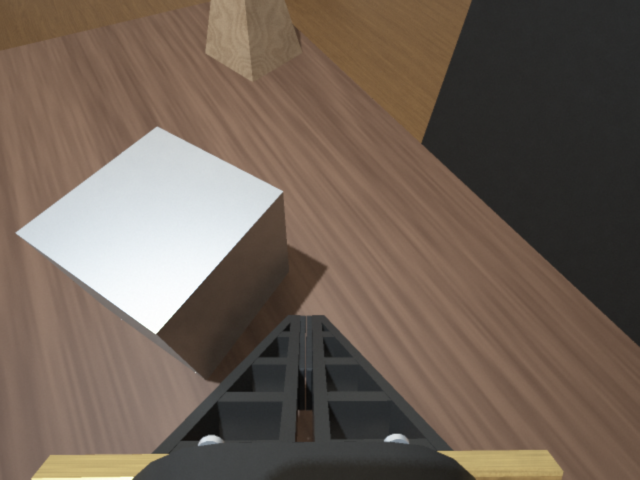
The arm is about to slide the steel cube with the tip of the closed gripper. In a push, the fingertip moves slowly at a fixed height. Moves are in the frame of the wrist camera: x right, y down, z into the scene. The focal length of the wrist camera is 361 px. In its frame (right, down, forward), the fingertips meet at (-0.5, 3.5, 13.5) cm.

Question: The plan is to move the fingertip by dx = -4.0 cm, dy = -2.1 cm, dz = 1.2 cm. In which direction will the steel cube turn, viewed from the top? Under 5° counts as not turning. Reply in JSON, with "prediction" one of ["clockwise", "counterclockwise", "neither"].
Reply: {"prediction": "neither"}

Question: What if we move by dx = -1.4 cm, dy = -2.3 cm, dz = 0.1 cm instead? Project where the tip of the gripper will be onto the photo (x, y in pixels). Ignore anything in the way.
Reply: (268, 272)

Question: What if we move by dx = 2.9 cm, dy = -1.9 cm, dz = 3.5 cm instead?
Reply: (370, 272)
